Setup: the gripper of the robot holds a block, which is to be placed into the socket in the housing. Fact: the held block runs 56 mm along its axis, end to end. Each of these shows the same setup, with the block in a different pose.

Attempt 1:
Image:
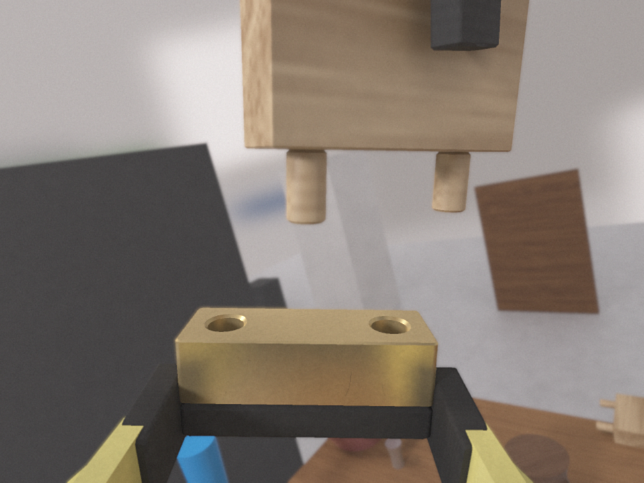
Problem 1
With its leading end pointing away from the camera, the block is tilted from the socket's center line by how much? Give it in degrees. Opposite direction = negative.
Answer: 0
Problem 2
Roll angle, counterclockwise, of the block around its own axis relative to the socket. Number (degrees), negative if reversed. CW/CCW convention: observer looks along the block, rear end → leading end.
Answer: 27
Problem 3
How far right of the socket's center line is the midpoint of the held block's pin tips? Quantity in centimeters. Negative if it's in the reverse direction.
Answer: 1.61
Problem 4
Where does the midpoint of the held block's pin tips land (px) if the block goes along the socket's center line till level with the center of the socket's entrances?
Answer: (379, 323)
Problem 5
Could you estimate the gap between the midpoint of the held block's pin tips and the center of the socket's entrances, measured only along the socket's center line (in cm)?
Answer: 2.47 cm

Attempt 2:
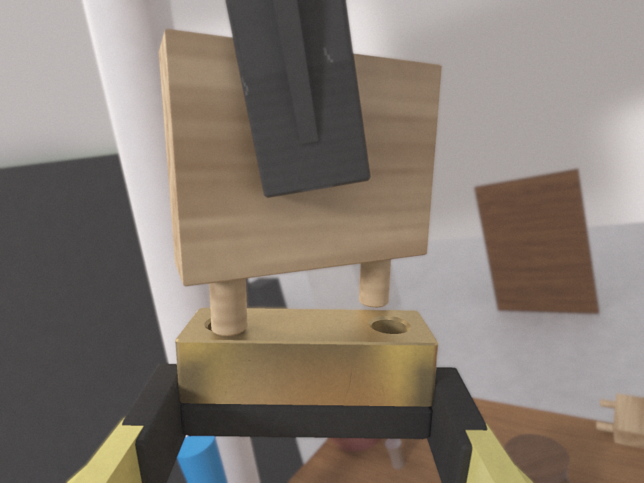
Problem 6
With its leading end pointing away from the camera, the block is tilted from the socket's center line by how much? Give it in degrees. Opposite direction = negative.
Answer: 0
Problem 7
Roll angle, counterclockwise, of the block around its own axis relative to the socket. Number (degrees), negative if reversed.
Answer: 25
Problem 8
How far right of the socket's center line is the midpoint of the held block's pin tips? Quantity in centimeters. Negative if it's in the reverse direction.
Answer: 0.00
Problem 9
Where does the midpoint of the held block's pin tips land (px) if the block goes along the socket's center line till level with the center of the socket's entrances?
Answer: (307, 315)
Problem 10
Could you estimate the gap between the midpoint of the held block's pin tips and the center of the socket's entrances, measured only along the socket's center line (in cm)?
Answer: 0.02 cm

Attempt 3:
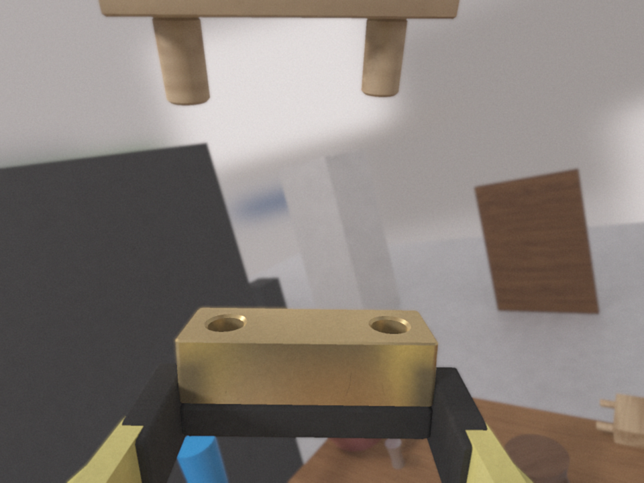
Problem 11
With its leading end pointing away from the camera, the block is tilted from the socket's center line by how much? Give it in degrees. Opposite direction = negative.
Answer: 20
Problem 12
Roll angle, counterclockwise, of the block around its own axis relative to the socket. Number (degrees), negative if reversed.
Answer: 15
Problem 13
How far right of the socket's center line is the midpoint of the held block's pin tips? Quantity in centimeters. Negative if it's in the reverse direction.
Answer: -0.38
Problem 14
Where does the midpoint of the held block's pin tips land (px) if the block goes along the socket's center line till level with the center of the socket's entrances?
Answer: (290, 328)
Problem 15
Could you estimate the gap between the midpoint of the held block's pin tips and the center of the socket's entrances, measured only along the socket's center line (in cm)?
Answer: 4.79 cm

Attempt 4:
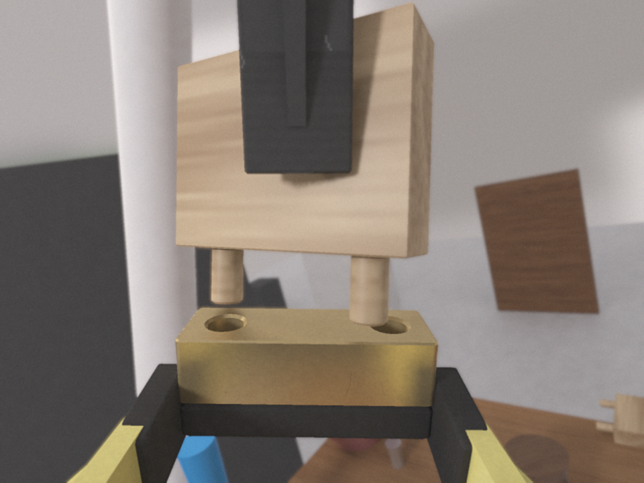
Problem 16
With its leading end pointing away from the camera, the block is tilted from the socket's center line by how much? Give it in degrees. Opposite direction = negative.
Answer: -11
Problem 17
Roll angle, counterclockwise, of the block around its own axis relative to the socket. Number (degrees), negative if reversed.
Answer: -29
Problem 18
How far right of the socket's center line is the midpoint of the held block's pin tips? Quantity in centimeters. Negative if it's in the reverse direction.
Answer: -0.39
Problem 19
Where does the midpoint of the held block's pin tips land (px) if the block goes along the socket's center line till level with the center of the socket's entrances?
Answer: (290, 325)
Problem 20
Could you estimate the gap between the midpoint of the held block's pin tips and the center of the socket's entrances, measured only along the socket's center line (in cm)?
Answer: 0.34 cm

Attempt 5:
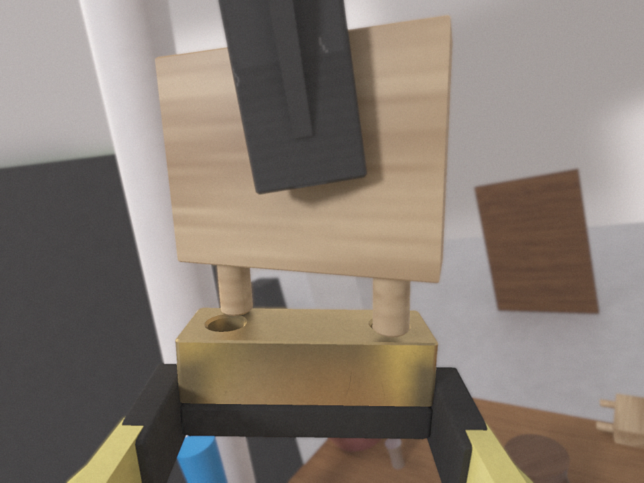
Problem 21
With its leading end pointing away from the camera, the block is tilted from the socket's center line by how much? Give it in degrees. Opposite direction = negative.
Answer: 0
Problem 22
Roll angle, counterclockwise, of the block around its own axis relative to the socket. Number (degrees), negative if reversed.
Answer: -20
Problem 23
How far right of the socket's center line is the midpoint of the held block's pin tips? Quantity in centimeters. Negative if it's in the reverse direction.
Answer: 0.02
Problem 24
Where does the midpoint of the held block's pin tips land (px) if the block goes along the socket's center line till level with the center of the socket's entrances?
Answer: (308, 323)
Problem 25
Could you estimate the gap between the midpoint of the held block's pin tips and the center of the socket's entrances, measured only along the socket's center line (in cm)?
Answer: 0.10 cm

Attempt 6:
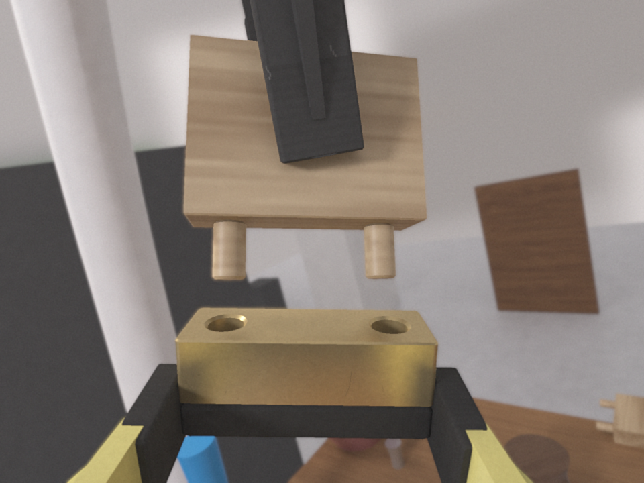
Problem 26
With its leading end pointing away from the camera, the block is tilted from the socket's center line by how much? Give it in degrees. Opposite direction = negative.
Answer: -21
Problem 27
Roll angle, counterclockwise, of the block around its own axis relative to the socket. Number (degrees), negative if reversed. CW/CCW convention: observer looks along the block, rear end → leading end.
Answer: 11
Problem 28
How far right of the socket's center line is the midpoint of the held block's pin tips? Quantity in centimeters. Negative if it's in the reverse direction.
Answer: 0.00
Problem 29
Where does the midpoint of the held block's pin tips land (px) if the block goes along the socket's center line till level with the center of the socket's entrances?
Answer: (307, 310)
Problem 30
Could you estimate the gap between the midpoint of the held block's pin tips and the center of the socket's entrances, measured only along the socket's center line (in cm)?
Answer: 0.80 cm

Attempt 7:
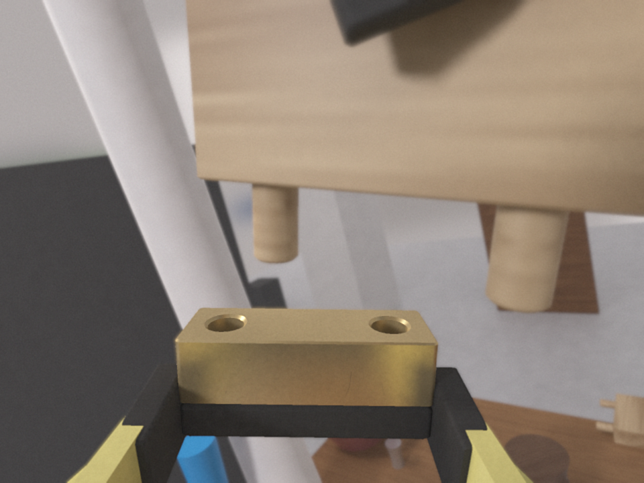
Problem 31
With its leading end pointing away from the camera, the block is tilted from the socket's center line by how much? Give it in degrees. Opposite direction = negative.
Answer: 3
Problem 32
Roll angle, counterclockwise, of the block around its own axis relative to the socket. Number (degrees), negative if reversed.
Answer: -27
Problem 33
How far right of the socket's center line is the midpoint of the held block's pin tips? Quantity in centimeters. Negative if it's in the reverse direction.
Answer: 1.28
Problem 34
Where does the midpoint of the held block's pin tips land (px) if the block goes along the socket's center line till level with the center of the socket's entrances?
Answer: (373, 391)
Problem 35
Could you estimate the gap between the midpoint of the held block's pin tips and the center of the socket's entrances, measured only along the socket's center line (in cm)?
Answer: 1.95 cm

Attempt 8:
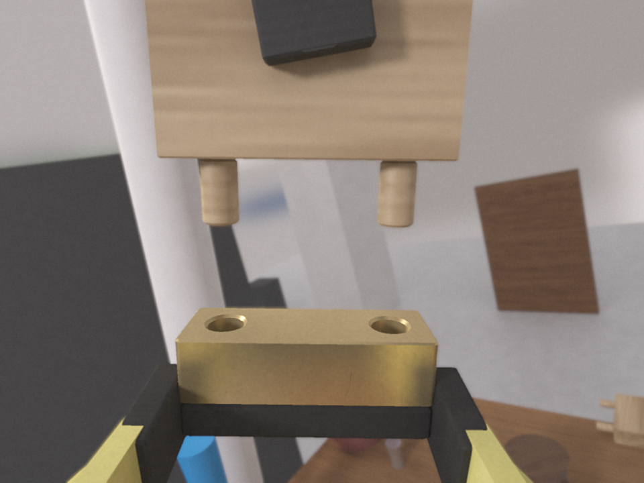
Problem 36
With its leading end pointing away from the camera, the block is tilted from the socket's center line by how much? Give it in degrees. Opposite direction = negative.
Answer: 0
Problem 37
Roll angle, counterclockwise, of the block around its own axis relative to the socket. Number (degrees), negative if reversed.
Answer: 0
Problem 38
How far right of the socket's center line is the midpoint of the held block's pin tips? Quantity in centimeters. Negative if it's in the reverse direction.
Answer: 0.00
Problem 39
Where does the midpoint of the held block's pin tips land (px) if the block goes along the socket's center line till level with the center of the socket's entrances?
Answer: (307, 323)
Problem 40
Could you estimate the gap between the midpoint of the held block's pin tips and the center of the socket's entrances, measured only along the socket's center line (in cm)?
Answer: 2.28 cm
